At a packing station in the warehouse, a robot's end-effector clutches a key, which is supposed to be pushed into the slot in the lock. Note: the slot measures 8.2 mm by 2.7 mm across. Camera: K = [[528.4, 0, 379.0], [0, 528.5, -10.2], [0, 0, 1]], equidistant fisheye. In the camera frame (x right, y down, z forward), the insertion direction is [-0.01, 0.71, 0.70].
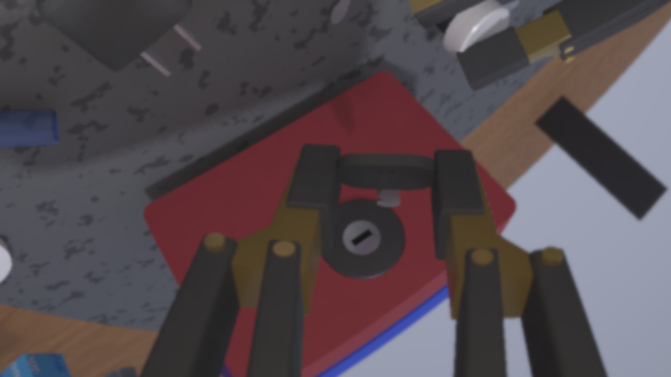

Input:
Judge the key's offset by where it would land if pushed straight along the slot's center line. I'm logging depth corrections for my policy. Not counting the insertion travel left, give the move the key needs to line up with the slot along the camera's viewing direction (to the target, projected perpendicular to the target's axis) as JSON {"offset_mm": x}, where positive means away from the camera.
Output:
{"offset_mm": -6}
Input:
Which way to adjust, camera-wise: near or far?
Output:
Near.
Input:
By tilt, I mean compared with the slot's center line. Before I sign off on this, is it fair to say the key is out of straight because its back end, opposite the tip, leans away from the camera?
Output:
No
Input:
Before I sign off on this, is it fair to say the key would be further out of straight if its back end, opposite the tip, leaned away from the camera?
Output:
No
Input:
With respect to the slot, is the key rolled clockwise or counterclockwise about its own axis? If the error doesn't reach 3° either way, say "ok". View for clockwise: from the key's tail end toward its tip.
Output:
Clockwise
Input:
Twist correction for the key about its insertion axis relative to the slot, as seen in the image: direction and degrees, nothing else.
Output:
counterclockwise 39.8°
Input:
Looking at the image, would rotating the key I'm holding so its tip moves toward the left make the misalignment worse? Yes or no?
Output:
No
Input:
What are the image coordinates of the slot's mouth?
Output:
(361,237)
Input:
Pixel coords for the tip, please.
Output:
(388,203)
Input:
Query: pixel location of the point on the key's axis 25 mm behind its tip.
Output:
(387,186)
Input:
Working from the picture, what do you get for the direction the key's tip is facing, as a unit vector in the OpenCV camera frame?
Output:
[0.03, 0.58, 0.81]
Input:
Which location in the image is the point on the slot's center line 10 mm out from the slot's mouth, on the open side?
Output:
(361,228)
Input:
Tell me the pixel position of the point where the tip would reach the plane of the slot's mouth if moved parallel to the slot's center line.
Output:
(387,221)
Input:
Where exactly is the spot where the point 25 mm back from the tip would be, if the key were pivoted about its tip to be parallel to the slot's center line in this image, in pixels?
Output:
(390,173)
